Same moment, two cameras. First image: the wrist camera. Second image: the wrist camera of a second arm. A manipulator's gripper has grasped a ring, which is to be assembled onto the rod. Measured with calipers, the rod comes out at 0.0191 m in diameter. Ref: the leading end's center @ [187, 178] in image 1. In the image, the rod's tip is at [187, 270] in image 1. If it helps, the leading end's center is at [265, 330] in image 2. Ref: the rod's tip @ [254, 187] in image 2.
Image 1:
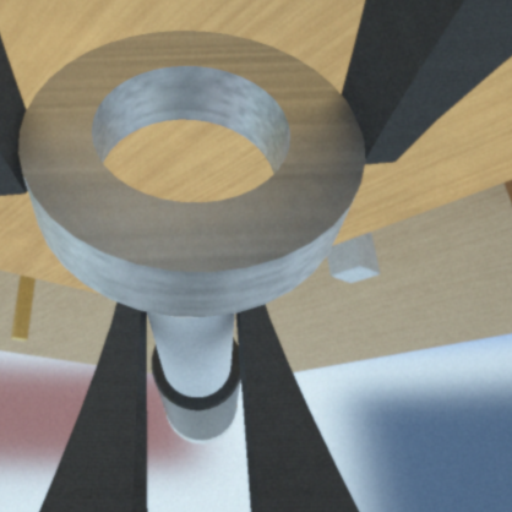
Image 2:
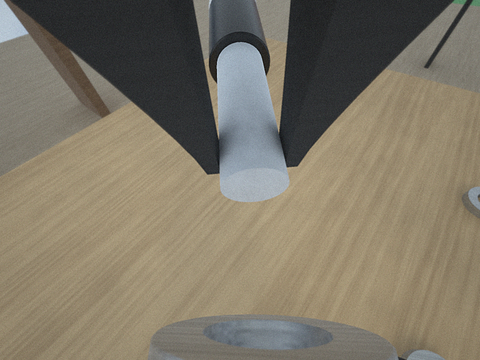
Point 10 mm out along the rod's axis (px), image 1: [184, 244]
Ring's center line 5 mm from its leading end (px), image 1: [188, 152]
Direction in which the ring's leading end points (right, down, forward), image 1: [0.00, 0.64, 0.77]
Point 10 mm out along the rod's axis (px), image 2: [259, 221]
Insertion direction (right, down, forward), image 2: [-0.07, -0.86, 0.51]
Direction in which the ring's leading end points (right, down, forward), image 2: [0.01, -0.90, 0.43]
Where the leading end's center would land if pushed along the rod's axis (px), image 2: [249, 183]
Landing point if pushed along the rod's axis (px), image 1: [194, 280]

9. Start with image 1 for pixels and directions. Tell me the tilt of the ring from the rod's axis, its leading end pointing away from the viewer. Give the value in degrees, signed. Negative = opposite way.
-5

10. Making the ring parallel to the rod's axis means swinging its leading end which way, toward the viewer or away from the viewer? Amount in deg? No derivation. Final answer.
Away, 5°

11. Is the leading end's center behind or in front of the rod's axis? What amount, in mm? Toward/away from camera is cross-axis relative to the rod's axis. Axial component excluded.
In front, 2 mm

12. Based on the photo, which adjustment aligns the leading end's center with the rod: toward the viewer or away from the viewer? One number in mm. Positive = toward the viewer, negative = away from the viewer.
-2

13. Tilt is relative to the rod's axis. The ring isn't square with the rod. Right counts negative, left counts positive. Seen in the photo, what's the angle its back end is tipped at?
-6°

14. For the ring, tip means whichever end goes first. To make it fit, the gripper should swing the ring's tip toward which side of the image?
Right

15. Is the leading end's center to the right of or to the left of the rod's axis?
Right

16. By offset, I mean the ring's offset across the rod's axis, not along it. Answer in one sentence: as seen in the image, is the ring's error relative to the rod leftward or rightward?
Its error is rightward.
